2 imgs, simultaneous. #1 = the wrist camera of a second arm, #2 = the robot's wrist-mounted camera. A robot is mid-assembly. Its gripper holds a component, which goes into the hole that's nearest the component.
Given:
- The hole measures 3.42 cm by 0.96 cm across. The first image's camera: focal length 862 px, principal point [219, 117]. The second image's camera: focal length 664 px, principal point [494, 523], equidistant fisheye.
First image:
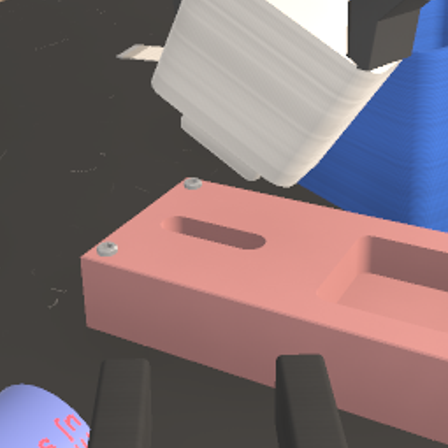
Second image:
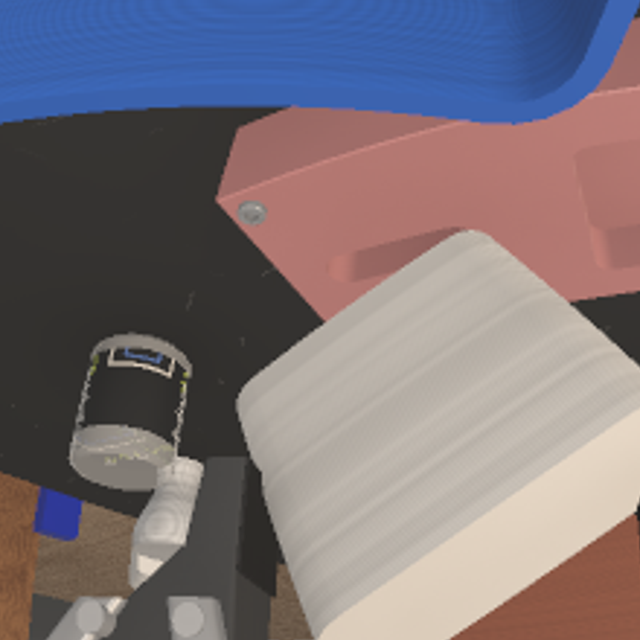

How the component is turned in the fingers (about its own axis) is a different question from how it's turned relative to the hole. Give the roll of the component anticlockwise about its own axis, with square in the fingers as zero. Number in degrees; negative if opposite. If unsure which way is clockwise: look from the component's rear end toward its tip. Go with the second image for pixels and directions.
20

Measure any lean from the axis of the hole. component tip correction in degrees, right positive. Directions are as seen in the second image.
26

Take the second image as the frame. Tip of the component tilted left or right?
Left

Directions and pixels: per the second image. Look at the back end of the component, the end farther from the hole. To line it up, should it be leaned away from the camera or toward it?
Away

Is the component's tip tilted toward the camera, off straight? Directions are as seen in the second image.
No.

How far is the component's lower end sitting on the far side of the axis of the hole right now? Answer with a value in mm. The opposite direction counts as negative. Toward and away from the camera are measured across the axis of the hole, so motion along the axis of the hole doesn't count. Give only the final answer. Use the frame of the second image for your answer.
-8

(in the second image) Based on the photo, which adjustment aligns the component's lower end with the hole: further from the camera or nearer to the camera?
further

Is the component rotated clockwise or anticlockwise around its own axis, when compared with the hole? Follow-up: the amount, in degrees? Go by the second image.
0°

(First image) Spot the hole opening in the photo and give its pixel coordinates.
[212, 232]

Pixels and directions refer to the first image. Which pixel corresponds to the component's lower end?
[218, 151]

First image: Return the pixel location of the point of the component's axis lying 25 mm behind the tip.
[255, 87]

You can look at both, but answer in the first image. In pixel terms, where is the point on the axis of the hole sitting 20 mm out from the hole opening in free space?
[210, 170]

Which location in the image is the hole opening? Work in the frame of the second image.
[399, 255]

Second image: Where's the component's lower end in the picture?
[356, 312]

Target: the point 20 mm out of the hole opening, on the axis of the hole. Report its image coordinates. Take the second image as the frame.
[395, 331]

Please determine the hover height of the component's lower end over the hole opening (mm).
21 mm

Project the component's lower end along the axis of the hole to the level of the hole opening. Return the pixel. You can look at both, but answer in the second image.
[364, 228]

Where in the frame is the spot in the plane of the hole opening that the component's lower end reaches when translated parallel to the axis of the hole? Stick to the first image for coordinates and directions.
[219, 215]

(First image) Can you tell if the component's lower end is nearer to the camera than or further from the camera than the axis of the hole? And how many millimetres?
further, 11 mm

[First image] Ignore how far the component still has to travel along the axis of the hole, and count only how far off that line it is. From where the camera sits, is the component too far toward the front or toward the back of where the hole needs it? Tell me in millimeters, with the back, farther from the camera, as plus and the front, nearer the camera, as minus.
+11 mm
